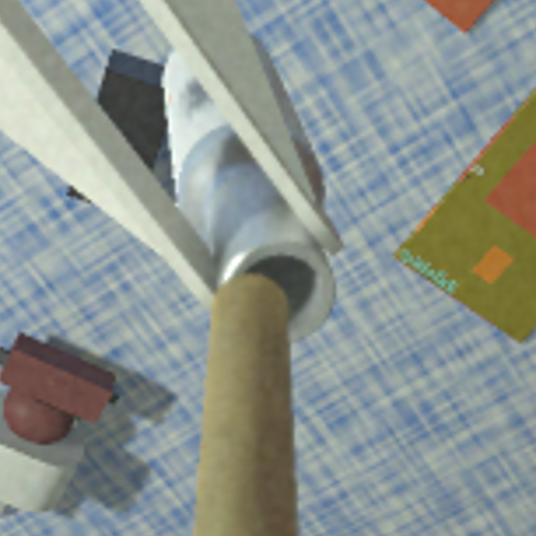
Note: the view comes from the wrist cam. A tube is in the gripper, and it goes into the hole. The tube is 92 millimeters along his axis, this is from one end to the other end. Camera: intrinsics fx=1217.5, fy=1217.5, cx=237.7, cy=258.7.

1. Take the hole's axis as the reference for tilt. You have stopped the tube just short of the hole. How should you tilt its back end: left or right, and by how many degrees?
Right, 5.7°

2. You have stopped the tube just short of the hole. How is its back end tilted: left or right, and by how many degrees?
Left, 5.7°

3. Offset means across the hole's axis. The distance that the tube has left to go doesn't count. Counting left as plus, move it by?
-4.4 mm

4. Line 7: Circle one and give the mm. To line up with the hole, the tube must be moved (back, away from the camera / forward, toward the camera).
Back, away from the camera, 2.8 mm

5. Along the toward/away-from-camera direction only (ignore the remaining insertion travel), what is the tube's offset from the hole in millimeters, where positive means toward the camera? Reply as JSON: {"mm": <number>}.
{"mm": 2.8}
